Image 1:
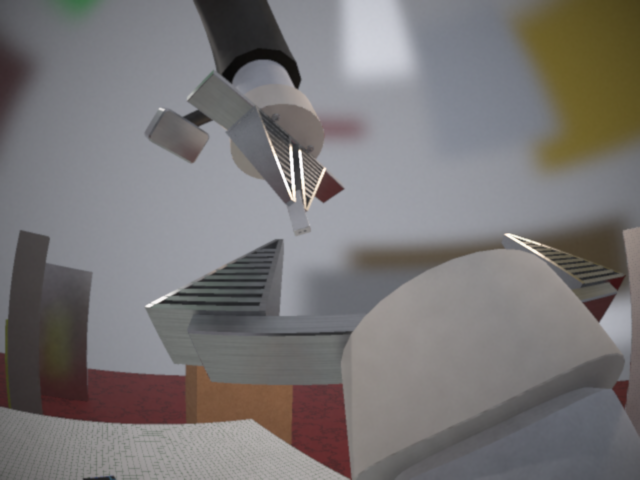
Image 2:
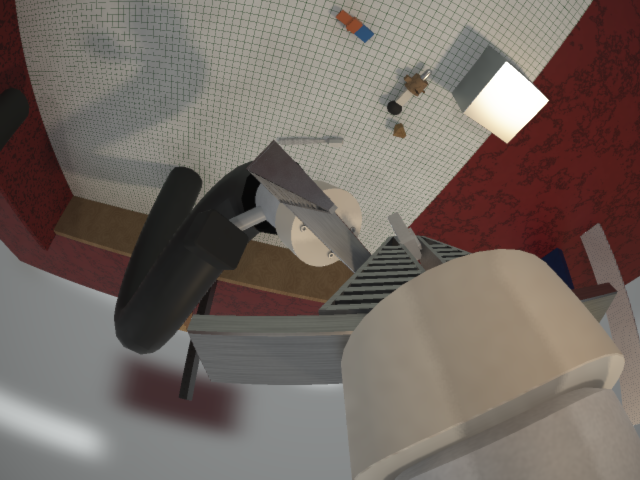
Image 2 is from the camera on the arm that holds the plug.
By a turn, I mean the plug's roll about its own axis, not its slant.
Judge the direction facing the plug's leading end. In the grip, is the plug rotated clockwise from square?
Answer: yes
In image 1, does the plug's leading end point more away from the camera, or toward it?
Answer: toward
